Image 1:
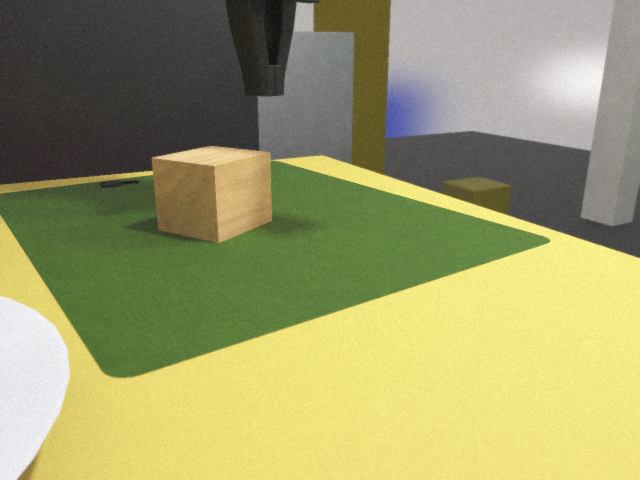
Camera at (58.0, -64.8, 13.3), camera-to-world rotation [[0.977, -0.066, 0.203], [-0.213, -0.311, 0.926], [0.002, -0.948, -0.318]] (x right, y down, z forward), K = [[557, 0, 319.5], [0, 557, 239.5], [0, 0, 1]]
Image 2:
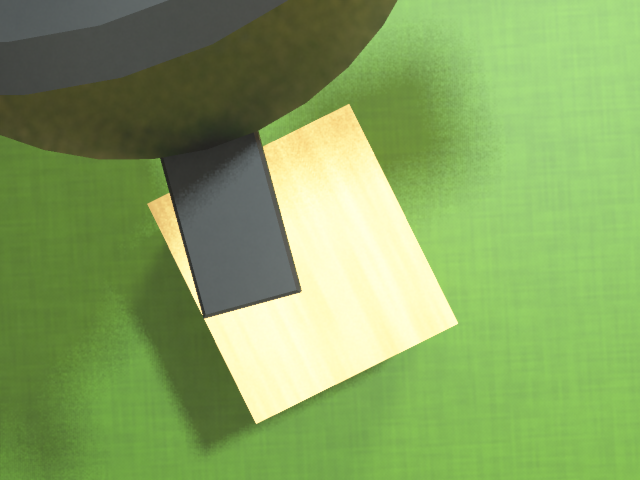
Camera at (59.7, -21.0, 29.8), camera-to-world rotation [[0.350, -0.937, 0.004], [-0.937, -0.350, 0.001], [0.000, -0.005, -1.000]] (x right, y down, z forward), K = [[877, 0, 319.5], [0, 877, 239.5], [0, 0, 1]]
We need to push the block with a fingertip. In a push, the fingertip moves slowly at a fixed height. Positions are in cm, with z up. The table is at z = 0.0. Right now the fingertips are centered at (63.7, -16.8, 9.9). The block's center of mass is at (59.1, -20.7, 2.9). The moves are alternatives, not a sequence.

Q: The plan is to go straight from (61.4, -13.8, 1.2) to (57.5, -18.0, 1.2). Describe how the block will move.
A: It slides, and turns counterclockwise by about 40° (seen from above).

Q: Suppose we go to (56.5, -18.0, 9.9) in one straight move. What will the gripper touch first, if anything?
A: Nothing

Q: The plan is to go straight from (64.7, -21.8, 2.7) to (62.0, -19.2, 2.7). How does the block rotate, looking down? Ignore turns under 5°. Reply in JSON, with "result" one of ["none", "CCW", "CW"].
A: {"result": "CCW"}
